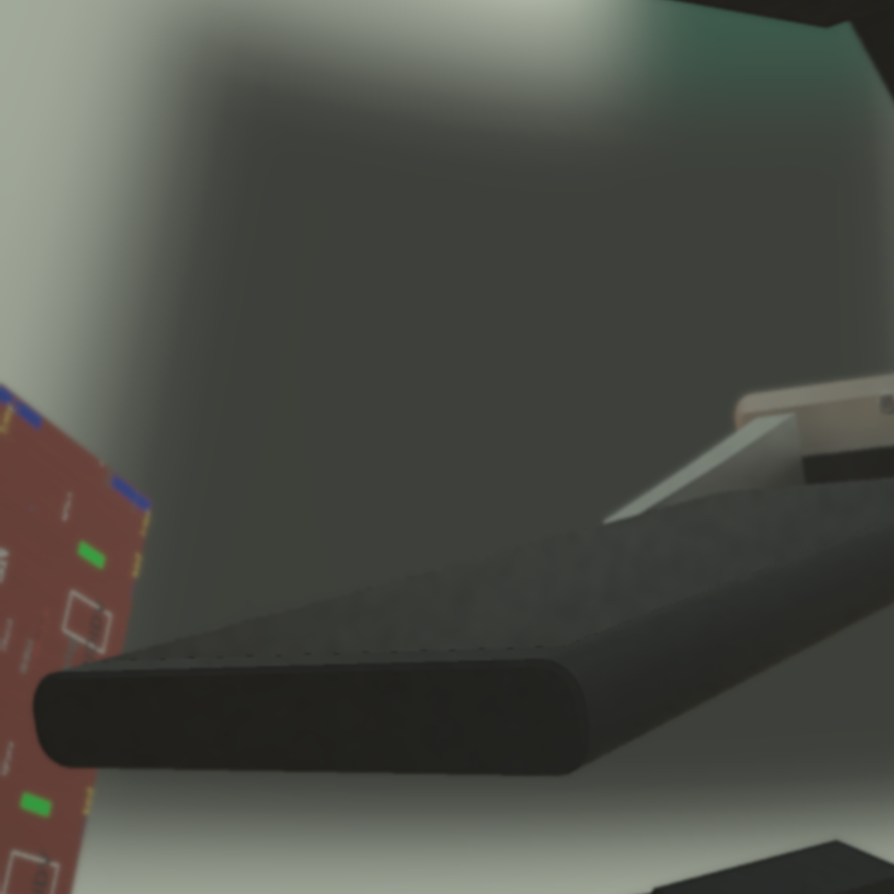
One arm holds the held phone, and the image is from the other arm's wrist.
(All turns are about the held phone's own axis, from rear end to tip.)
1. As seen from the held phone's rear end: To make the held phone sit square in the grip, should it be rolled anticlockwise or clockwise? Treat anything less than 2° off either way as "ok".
ok
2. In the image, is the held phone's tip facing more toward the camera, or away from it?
Toward
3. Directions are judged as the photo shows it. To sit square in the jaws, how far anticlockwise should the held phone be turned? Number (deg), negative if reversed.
+1
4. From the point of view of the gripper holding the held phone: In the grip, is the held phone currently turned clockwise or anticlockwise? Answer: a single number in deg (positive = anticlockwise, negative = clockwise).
+1
